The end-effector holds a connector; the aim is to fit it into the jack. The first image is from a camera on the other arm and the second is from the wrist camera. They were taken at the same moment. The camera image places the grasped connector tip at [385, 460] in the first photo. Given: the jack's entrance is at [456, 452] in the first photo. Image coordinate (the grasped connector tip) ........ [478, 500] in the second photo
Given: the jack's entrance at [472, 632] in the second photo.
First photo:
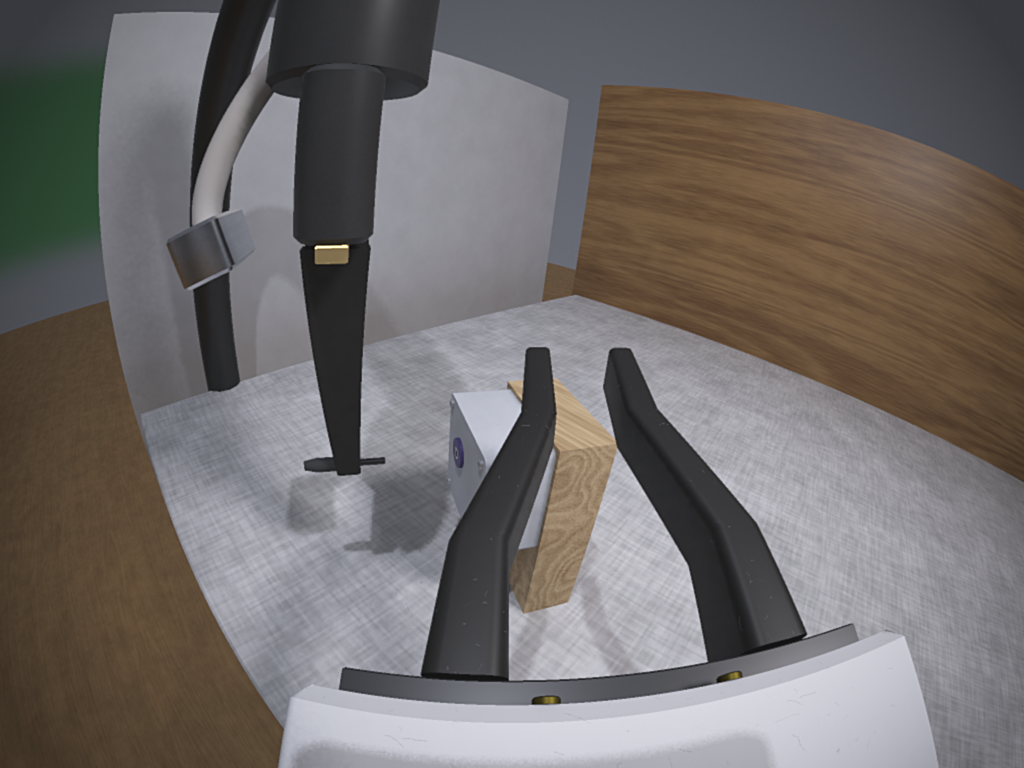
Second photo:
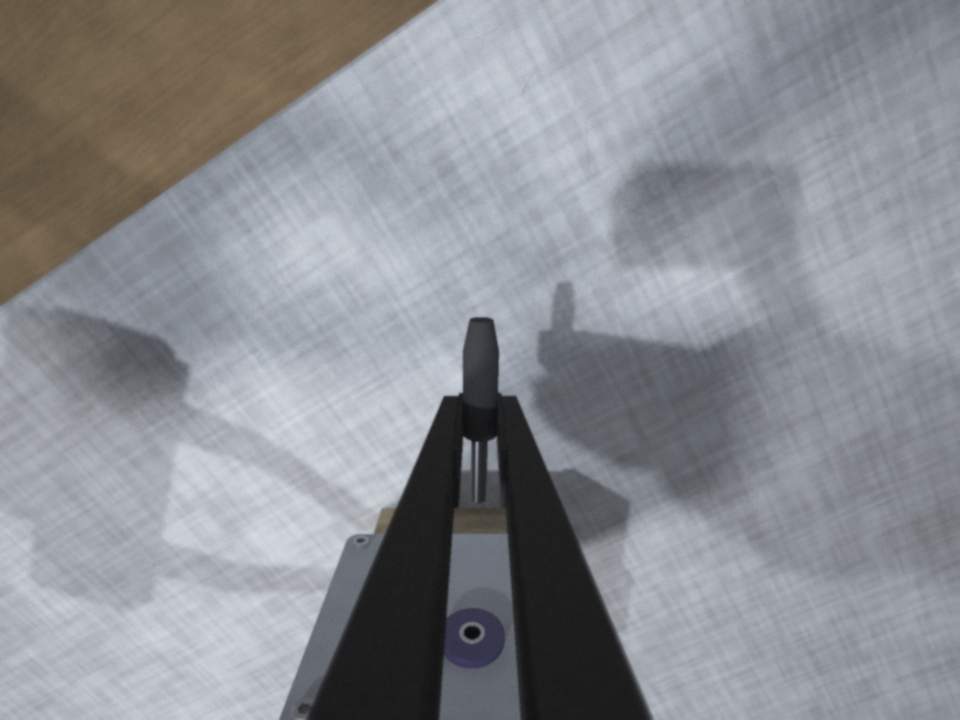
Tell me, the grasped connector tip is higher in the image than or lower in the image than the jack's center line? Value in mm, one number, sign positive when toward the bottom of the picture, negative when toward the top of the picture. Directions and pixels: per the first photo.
0.6

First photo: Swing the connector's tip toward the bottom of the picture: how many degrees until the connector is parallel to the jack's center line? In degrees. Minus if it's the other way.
-0.5

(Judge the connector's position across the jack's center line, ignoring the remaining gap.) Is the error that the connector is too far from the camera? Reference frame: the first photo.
Yes

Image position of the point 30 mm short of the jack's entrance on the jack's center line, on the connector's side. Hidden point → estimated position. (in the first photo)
[403, 457]

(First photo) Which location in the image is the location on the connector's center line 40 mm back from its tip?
[313, 465]

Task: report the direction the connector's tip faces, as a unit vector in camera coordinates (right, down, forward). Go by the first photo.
[0.94, -0.05, 0.34]

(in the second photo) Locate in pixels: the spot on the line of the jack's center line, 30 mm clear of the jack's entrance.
[471, 538]

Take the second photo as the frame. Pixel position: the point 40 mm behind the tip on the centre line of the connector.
[481, 343]

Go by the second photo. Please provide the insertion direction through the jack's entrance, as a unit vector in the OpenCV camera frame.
[0.00, 0.95, 0.33]

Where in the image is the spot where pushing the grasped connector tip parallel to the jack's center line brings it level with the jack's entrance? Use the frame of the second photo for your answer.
[478, 626]

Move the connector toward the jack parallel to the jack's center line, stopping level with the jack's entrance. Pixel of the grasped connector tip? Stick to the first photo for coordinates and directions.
[455, 454]

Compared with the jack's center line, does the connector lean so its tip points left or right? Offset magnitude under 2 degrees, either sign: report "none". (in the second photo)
none
